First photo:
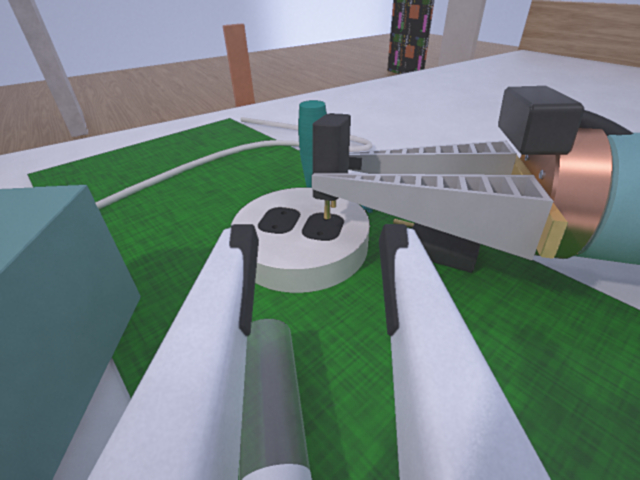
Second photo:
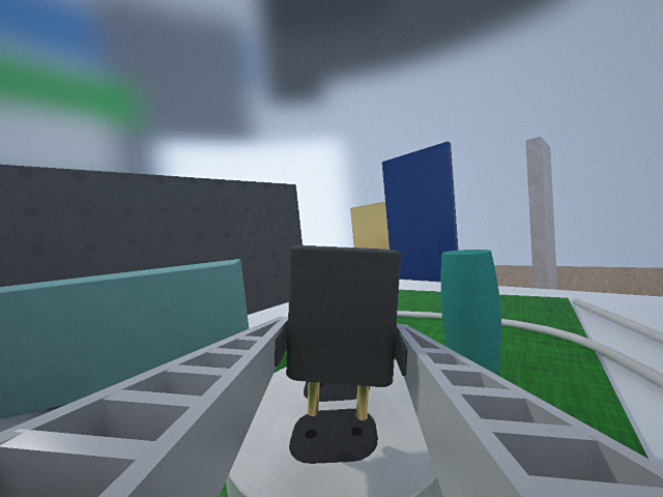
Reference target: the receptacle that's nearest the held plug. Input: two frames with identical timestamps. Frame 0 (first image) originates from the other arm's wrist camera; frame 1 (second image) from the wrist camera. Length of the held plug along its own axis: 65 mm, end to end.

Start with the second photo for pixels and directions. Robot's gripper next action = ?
Swing the held plug's back end 8° left, pivoting on its leading end. Move the held plug 2 mm left and 5 mm to the far side. Then push it straight in.
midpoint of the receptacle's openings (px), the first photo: (323, 225)
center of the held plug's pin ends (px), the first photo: (330, 212)
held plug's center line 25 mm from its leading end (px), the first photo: (331, 179)
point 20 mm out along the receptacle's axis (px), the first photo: (322, 202)
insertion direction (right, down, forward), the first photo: [0.03, 0.80, 0.60]
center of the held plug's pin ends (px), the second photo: (337, 415)
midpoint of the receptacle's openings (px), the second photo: (333, 432)
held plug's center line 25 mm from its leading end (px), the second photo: (340, 353)
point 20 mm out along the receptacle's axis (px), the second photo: (328, 385)
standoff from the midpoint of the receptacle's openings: 11 mm
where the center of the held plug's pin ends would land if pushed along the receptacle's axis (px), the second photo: (339, 441)
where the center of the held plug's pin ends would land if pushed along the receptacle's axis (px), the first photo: (330, 224)
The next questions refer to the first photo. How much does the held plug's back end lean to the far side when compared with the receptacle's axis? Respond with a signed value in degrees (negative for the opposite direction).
8
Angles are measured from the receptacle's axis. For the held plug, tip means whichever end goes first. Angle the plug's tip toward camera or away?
away
